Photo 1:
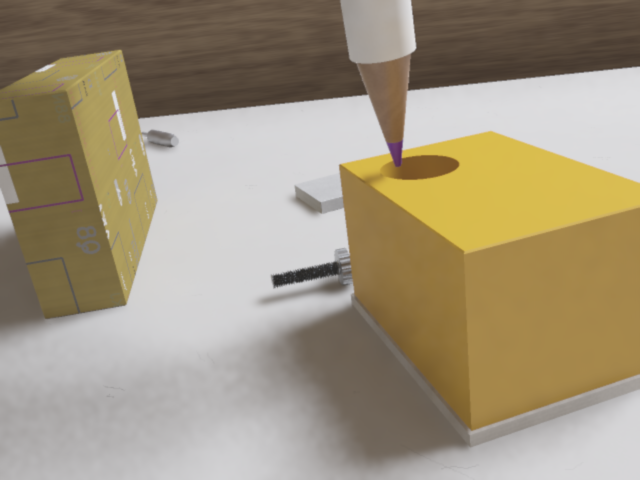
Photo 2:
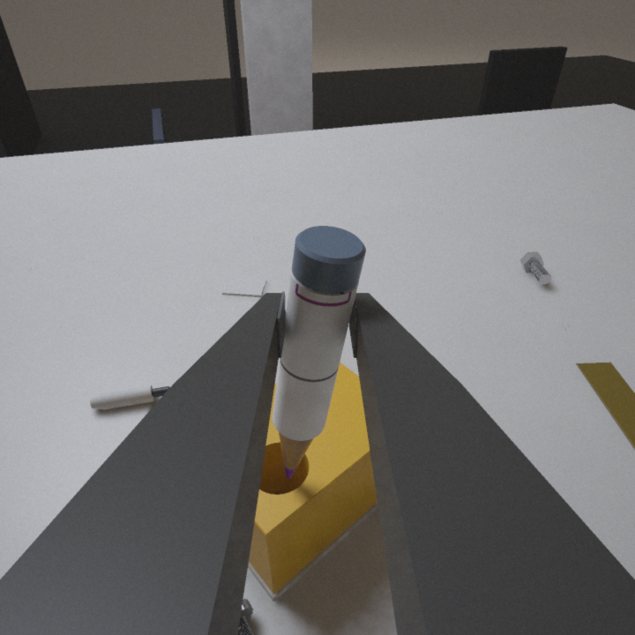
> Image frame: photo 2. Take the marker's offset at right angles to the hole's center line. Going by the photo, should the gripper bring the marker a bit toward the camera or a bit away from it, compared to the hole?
A bit away from the camera, 5.9 mm.
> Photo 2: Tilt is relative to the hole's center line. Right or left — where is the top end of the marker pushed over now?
It is pushed over to the right.
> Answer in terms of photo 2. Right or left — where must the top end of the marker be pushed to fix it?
It must be pushed to the left.
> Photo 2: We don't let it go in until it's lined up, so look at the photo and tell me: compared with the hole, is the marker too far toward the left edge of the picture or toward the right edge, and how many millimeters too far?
Toward the right edge, 3.6 mm
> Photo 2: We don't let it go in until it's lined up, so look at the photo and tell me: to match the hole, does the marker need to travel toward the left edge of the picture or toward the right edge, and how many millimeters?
Toward the left edge, 3.6 mm
